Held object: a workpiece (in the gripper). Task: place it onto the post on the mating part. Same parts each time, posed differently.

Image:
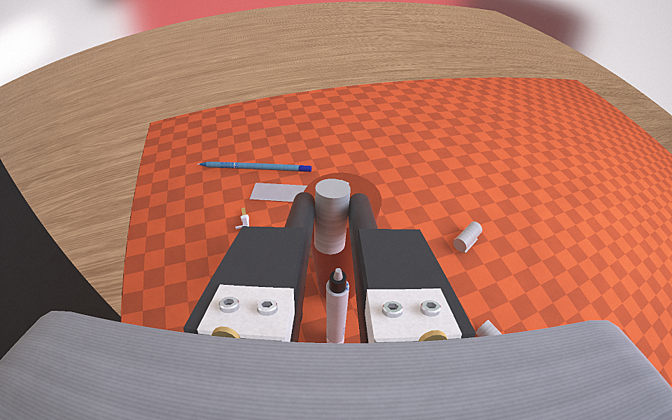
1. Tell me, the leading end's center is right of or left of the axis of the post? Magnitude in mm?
5 mm left
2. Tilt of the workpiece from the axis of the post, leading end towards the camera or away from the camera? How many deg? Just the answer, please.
8 deg towards
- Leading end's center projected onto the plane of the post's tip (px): (329, 265)
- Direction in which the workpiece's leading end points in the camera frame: [-0.06, 0.79, 0.61]
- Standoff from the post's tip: 19 mm

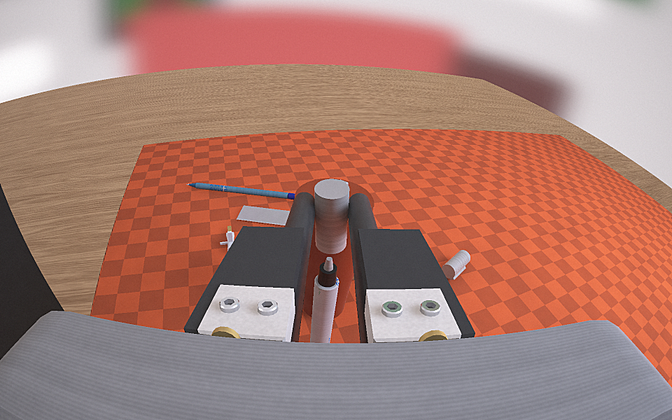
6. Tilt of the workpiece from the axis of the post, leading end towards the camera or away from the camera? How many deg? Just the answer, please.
4 deg away
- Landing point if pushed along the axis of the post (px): (329, 256)
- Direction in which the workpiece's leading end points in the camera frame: [-0.02, 0.78, 0.62]
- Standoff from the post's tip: 9 mm

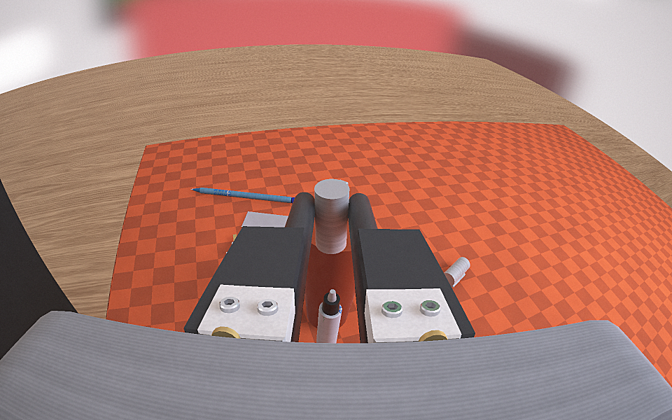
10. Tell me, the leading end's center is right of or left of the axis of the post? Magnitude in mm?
4 mm left
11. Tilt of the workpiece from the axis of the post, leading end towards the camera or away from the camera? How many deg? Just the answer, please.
1 deg away
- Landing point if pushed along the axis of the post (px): (327, 280)
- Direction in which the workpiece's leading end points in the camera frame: [-0.02, 0.78, 0.62]
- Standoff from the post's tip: 28 mm

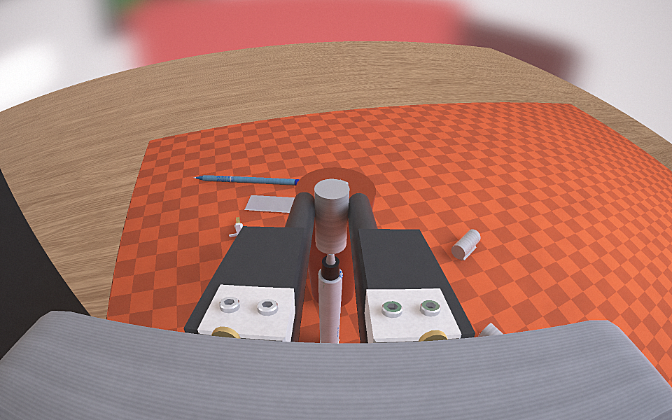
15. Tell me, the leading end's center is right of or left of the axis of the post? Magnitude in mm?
0 mm
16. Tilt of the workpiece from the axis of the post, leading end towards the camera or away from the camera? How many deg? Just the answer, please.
0 deg
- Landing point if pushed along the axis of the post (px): (330, 252)
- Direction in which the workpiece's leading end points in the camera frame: [-0.02, 0.78, 0.62]
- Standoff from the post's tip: 7 mm

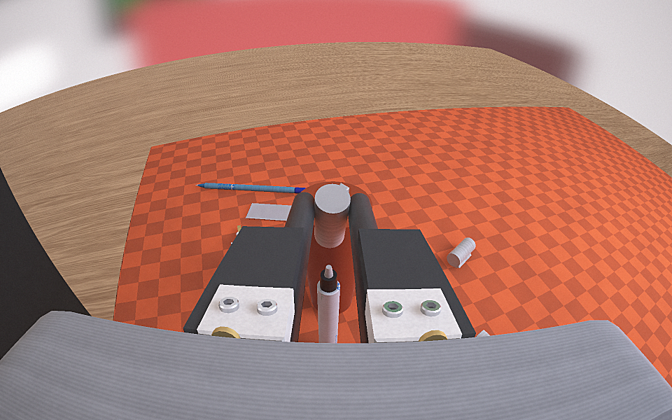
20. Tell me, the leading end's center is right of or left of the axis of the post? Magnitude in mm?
0 mm
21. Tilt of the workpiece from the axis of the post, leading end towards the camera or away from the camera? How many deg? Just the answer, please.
19 deg away
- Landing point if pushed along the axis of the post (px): (329, 260)
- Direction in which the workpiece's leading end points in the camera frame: [-0.06, 0.54, 0.84]
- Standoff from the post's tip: 19 mm

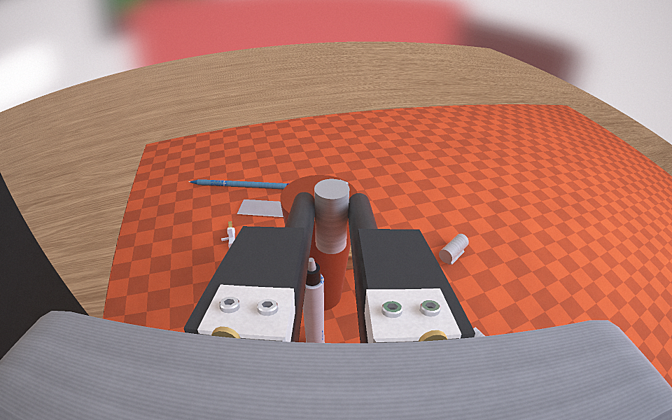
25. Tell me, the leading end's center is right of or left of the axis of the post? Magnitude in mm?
10 mm right
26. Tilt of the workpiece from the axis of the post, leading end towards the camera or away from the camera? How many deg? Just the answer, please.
0 deg
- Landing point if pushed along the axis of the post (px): (330, 262)
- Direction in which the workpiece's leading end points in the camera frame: [-0.02, 0.78, 0.62]
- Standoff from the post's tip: 14 mm
